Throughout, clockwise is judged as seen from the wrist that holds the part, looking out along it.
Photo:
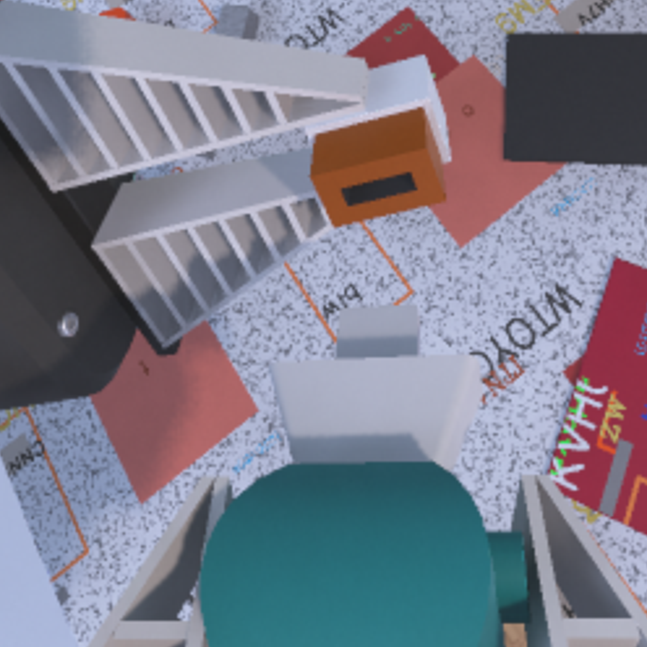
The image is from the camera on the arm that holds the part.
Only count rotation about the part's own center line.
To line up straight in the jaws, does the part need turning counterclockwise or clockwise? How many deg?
9° clockwise
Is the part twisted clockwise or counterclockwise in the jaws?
counterclockwise
